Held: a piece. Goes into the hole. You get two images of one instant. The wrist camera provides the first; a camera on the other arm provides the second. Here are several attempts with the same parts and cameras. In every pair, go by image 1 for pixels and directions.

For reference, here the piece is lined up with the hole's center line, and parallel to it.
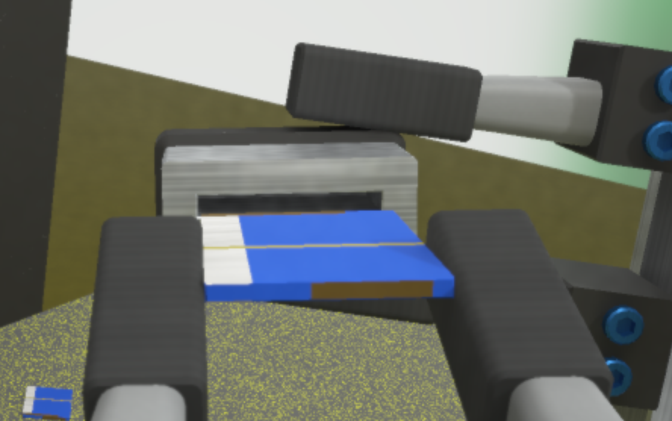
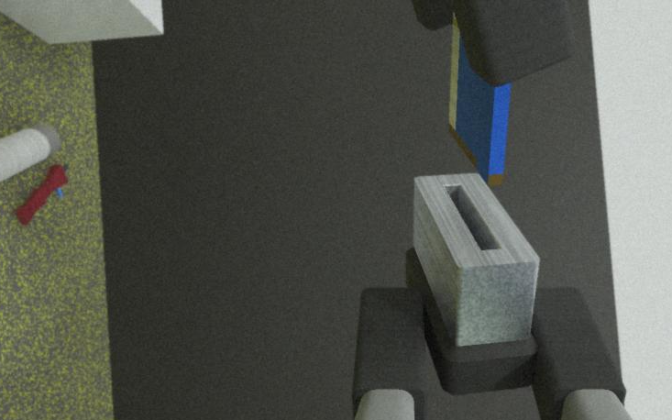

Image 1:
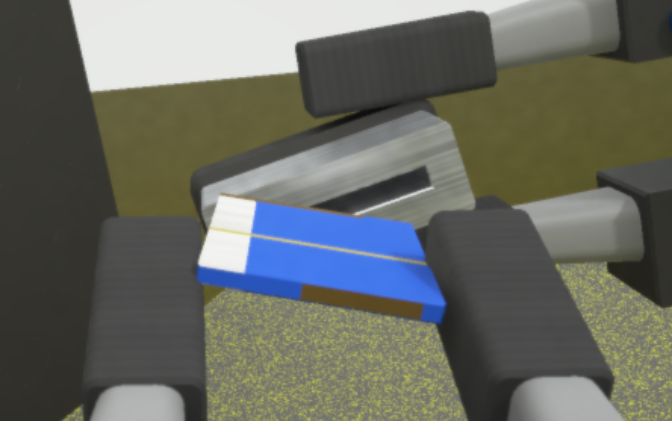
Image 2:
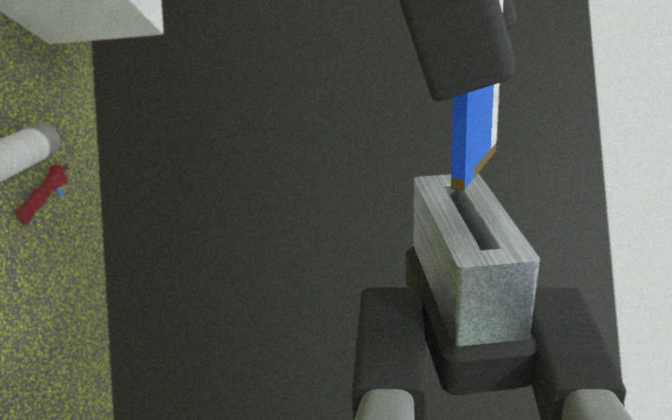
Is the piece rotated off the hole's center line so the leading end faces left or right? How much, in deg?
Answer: Right, 6°

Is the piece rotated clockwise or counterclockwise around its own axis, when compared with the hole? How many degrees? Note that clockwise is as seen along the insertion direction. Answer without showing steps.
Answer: Clockwise, 28°

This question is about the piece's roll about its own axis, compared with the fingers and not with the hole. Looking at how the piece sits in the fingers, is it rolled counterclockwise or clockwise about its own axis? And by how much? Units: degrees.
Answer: Clockwise, 9°

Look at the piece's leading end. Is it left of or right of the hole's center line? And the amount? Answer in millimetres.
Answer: Left, 4 mm

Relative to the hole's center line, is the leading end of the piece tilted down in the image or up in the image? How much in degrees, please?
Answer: Up, 2°

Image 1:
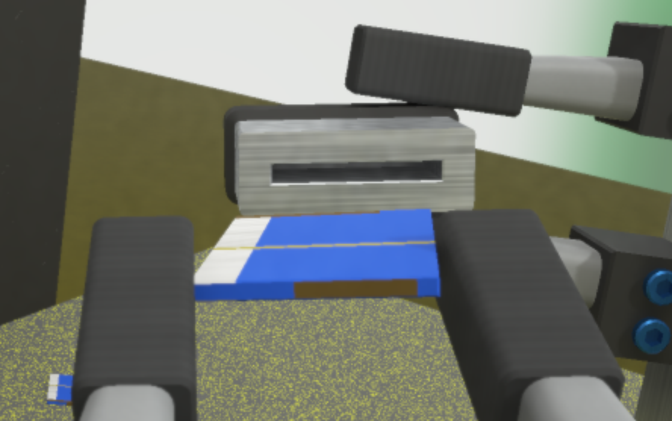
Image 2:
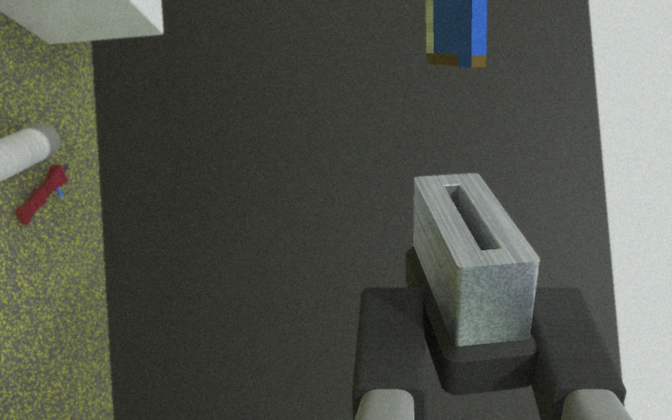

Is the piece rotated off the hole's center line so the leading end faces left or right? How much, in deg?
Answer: Right, 11°

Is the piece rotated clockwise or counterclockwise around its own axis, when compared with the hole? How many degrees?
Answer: Counterclockwise, 3°

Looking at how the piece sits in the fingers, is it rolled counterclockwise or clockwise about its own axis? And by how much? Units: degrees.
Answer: Counterclockwise, 3°

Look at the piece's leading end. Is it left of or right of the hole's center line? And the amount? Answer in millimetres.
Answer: Left, 6 mm

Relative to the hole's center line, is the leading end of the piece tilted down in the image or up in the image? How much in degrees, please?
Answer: 0°

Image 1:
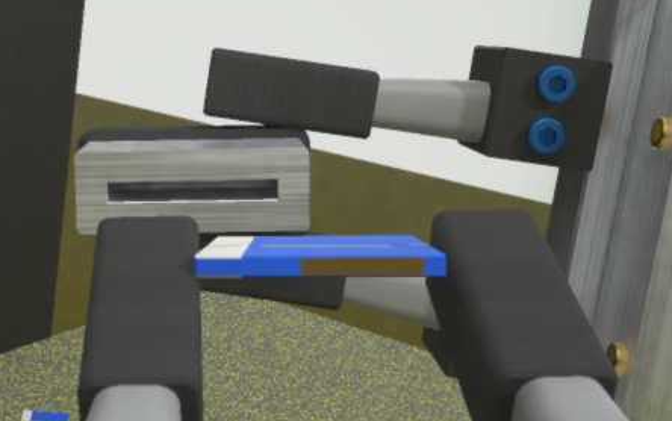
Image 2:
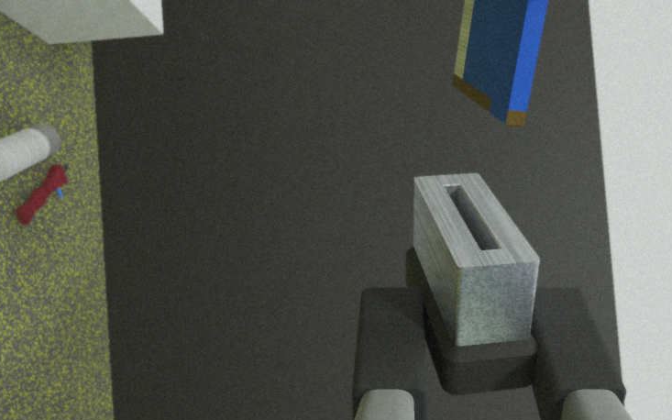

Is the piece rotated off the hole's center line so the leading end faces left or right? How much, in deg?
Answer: Right, 4°

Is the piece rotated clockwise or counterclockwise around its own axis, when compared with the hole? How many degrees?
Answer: 0°

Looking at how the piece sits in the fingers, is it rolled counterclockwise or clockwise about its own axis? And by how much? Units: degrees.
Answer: 0°

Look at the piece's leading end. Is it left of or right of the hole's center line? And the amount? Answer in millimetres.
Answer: Right, 16 mm

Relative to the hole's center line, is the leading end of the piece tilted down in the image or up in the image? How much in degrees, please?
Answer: Down, 7°

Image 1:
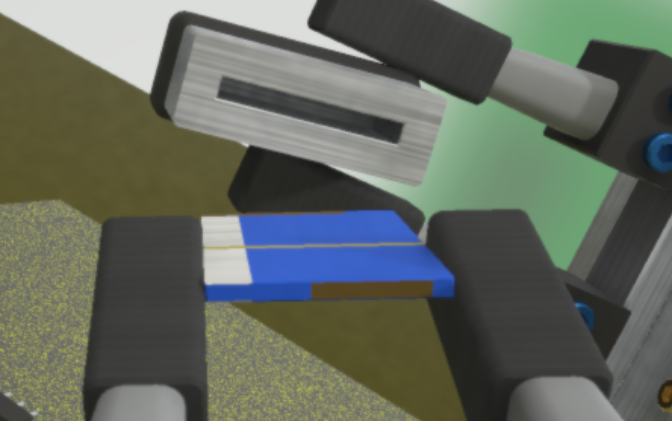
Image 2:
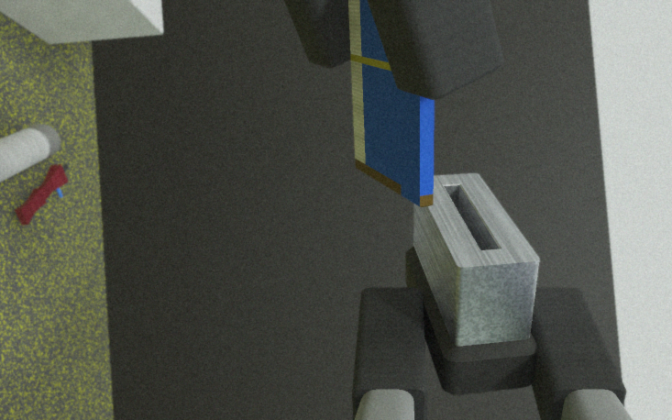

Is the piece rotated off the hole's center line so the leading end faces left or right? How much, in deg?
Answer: Right, 6°

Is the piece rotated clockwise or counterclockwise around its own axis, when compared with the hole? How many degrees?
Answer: Counterclockwise, 16°

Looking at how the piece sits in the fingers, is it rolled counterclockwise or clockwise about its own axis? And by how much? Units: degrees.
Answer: 0°

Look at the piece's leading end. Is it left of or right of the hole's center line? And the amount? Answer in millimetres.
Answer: Left, 3 mm

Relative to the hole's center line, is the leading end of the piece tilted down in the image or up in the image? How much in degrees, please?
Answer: Down, 2°
